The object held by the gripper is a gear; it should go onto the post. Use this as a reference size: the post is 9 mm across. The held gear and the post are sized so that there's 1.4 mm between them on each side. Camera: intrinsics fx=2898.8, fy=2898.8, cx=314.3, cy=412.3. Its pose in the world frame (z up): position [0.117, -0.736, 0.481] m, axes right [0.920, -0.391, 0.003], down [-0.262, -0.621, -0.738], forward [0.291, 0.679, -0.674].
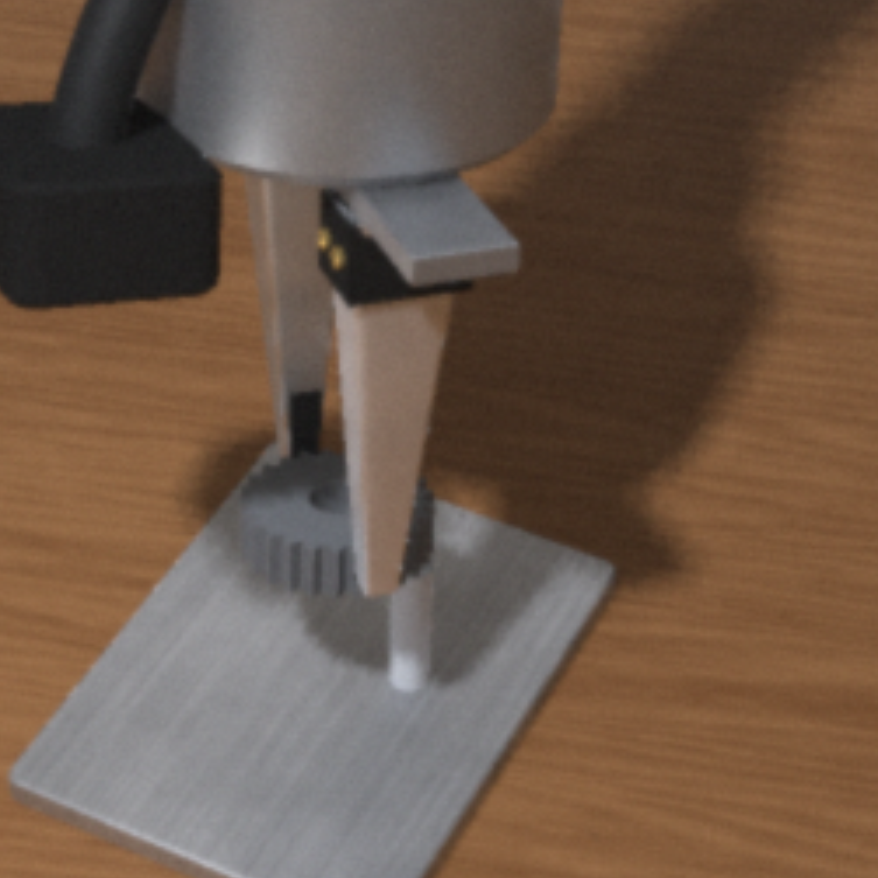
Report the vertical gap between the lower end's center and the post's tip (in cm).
0.9 cm
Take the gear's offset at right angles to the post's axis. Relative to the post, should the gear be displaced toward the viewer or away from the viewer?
Away from the viewer
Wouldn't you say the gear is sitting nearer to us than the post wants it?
Yes
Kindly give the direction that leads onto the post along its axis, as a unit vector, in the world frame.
[0.00, 0.00, -1.00]
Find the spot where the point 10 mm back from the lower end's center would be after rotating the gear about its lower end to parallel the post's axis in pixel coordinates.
(336, 510)
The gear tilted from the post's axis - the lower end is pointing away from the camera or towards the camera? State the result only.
towards
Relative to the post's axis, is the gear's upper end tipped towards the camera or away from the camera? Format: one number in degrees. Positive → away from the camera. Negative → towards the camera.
12.4
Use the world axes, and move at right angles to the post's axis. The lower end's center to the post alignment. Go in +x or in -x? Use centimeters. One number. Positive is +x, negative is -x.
1.6
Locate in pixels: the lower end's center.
(336, 544)
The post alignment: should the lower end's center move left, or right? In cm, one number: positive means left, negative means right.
-1.6
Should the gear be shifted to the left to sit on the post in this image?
No
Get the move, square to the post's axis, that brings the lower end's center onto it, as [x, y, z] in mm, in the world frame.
[16.4, -3.4, 0.0]
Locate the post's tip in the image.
(413, 563)
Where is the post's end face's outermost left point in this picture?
(392, 563)
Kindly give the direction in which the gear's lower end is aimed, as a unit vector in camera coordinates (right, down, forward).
[-0.01, 0.87, 0.50]
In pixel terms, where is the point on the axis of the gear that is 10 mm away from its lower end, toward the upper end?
(337, 504)
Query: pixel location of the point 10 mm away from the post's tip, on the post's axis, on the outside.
(414, 530)
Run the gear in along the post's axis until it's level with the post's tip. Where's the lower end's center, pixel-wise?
(335, 574)
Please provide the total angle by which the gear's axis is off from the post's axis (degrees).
12.4°
